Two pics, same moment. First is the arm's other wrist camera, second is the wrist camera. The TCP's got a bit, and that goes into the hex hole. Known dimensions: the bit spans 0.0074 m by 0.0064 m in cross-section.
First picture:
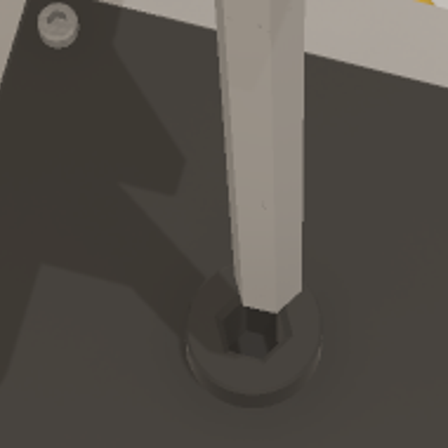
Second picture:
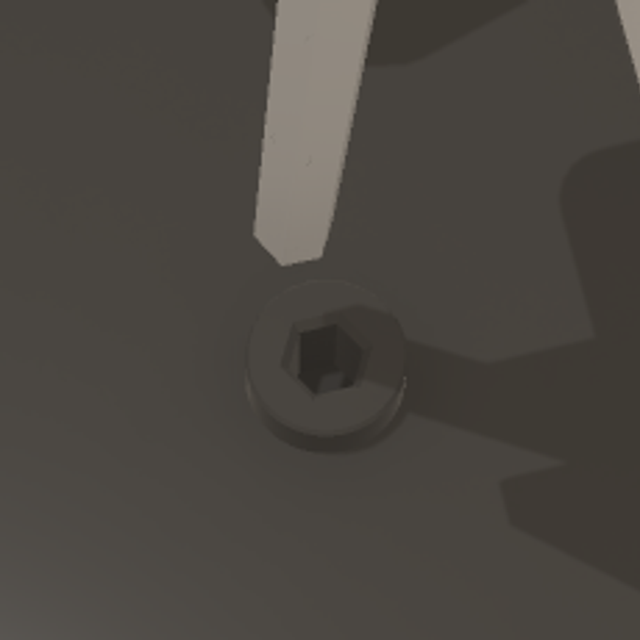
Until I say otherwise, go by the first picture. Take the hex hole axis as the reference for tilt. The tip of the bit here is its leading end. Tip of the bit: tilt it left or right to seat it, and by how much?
Left by 2°
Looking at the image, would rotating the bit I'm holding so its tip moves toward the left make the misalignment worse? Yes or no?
No
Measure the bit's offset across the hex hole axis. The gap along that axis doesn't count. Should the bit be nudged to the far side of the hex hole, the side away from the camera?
Yes
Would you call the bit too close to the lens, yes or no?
Yes
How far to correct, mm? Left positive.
1.6 mm
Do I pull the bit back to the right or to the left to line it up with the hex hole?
left
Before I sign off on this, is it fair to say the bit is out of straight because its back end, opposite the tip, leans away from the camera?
Yes
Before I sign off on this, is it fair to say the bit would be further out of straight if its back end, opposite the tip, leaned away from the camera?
Yes
